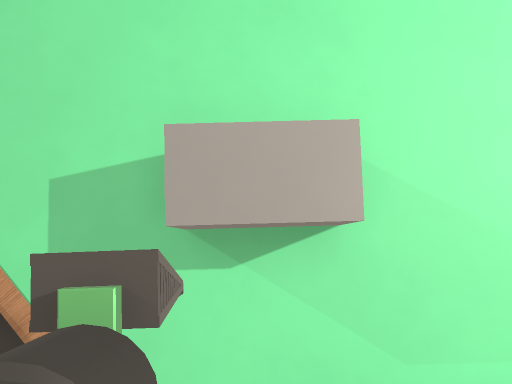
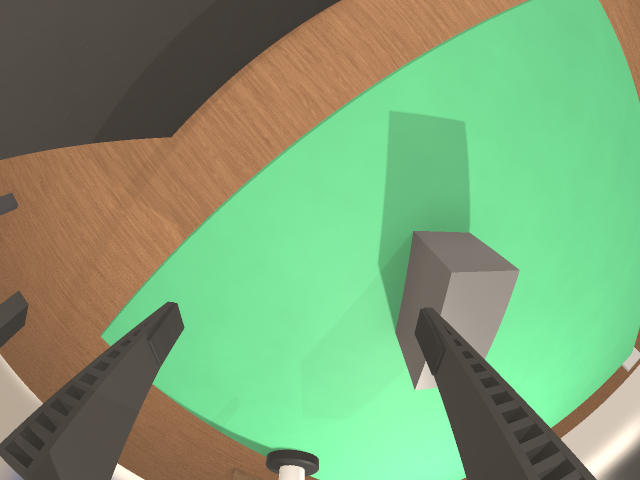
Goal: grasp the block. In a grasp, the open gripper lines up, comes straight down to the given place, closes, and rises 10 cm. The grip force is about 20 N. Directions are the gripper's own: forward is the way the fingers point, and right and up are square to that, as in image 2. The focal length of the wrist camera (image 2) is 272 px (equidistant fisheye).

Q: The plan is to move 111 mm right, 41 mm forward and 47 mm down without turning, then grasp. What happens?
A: It's held firmly, and lifts cleanly.

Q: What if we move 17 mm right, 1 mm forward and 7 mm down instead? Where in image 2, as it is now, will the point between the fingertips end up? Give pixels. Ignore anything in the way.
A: [333, 335]

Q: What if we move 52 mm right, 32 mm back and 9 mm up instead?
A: [442, 357]

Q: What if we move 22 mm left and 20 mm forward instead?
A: [255, 297]

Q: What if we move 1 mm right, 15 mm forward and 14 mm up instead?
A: [298, 279]
